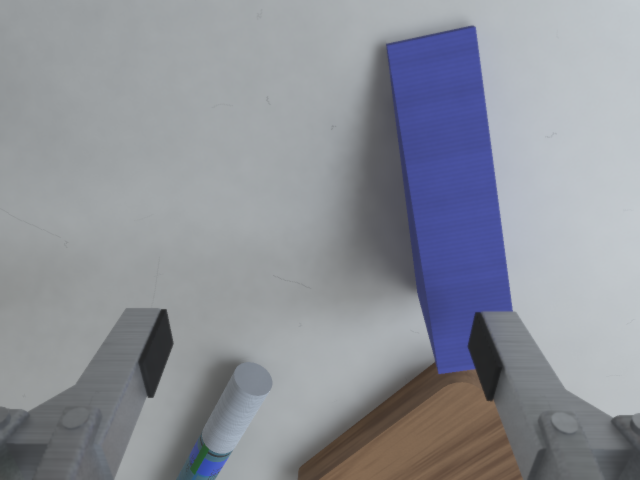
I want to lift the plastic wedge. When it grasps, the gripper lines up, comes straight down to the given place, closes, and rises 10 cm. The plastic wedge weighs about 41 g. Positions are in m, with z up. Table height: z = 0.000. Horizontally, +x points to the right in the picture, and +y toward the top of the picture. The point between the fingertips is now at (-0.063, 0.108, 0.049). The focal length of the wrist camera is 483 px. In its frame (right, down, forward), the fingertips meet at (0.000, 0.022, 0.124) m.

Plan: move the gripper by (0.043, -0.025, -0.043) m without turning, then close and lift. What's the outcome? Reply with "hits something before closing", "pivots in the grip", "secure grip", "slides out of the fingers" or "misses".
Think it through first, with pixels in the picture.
Open fingertips: (334, 299) and (549, 301)
Their height above the table: 0.006 m
Way in: clear.
The fingers overlap it by 0.033 m from their tips.
Width at the pads: 0.024 m
Once gripped, the pads press on it about 5° from head-on.
Weight: about 41 g
Center of mass: (452, 235), 0.031 m horizontally from the middle of where it's gripped
The pads can hold that.
Answer: secure grip
